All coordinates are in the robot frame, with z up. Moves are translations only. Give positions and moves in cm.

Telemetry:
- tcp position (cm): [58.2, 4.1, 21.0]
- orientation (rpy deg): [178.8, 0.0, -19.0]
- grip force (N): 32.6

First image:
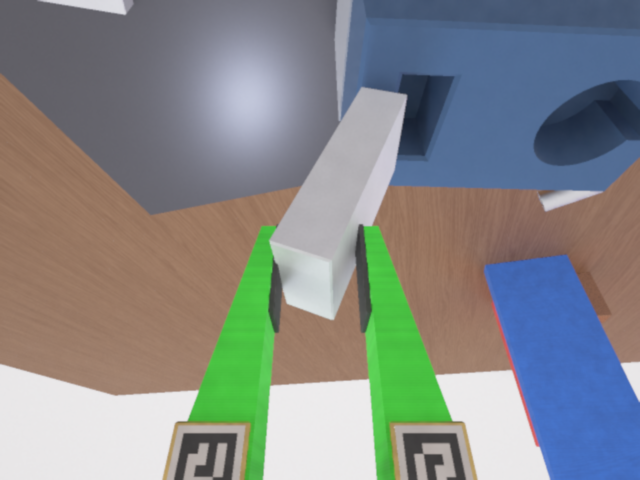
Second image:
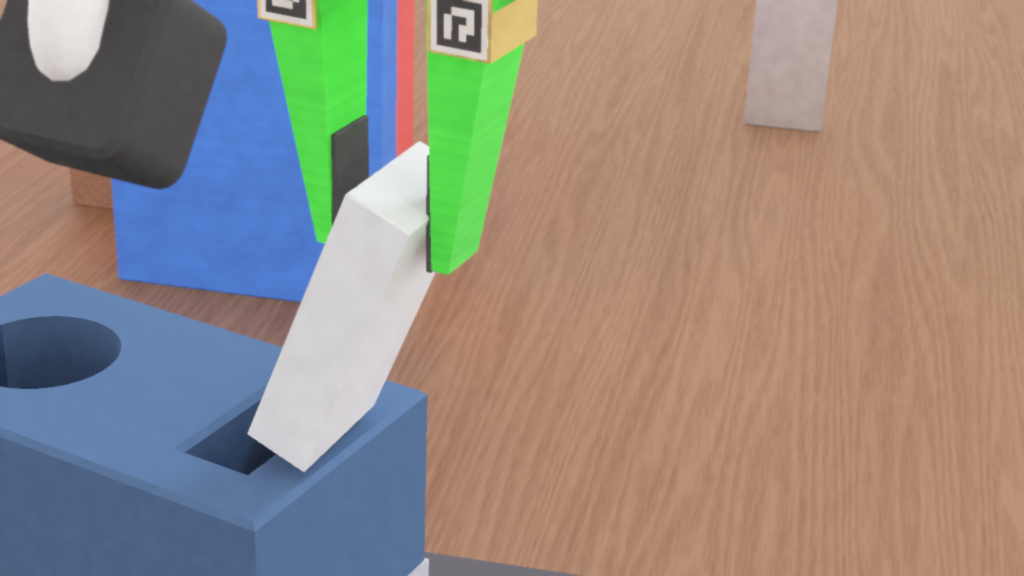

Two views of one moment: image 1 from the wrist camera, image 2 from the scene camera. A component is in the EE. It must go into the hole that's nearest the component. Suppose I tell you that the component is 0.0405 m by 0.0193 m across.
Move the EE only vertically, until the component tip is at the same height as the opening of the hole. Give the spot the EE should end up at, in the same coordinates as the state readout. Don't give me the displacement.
[58.2, 4.1, 20.3]
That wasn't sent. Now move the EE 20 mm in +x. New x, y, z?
[60.2, 4.1, 21.0]
